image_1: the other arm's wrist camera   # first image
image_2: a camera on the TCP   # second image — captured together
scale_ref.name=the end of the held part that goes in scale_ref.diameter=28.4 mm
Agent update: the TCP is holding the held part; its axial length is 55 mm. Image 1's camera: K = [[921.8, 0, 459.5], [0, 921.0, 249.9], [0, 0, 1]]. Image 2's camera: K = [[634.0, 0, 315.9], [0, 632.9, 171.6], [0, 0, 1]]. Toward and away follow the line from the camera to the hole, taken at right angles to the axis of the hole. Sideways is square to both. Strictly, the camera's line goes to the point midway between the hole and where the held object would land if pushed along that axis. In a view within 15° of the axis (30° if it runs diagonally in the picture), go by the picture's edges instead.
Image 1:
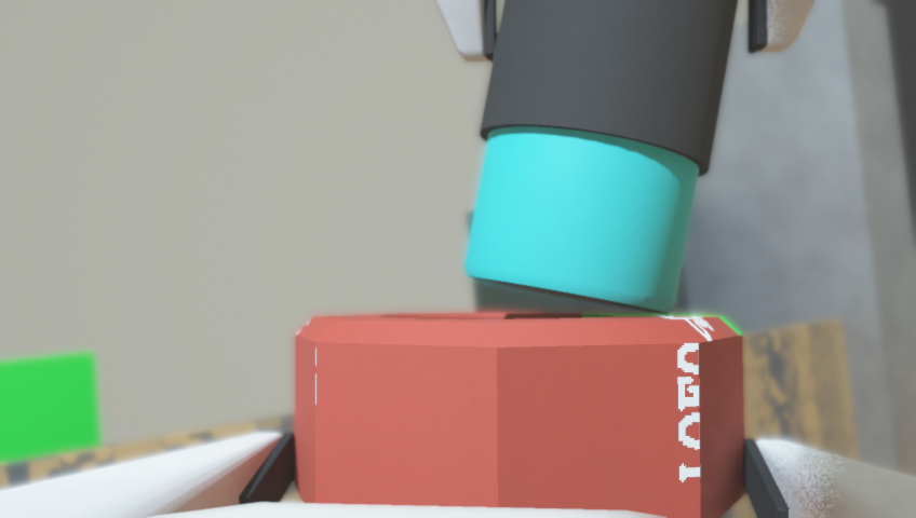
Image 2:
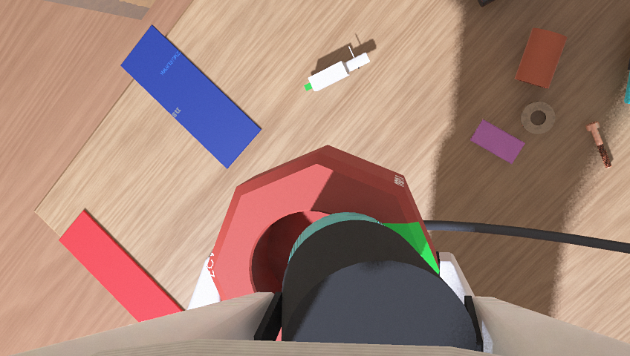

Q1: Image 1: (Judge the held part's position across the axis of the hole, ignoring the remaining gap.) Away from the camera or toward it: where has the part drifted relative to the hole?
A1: Away from it
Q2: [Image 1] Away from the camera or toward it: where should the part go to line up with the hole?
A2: Toward it
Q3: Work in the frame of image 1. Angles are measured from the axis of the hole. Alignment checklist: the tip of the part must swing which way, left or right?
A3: right
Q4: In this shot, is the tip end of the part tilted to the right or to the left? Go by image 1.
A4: It's tilted to the left.
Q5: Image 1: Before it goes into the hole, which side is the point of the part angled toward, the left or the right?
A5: It's angled toward the left.
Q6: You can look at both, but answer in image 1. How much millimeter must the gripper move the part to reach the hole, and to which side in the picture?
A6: 9 mm to the left
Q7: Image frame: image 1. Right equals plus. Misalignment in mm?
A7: 9 mm
